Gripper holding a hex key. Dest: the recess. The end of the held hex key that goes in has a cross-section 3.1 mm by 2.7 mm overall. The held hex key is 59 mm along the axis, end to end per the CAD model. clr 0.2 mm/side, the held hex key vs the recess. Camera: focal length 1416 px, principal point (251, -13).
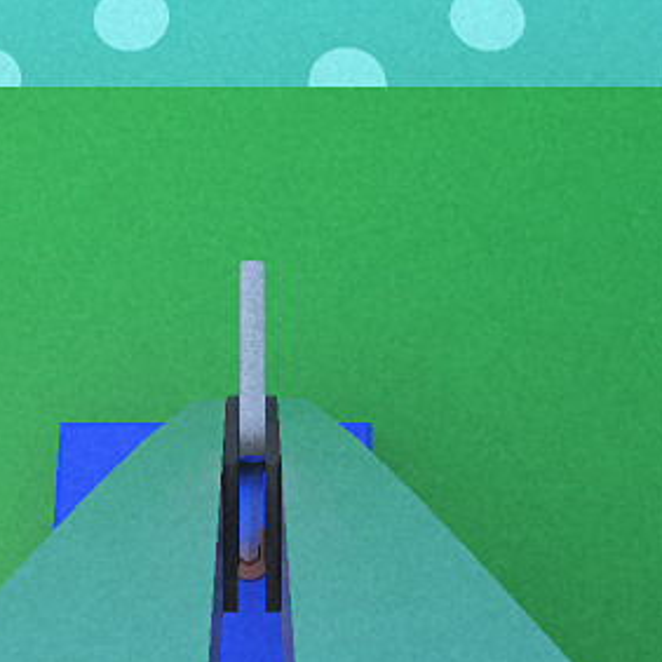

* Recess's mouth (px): (249, 551)
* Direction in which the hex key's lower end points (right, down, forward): [-0.01, 0.53, 0.84]
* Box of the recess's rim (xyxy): [238, 538, 260, 563]
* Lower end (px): (248, 550)
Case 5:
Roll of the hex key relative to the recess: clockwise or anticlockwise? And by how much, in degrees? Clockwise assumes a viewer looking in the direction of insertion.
0°
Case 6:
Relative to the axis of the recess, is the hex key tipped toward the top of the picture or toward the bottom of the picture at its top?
Up
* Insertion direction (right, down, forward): [0.00, 0.49, 0.87]
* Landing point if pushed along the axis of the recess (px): (248, 552)
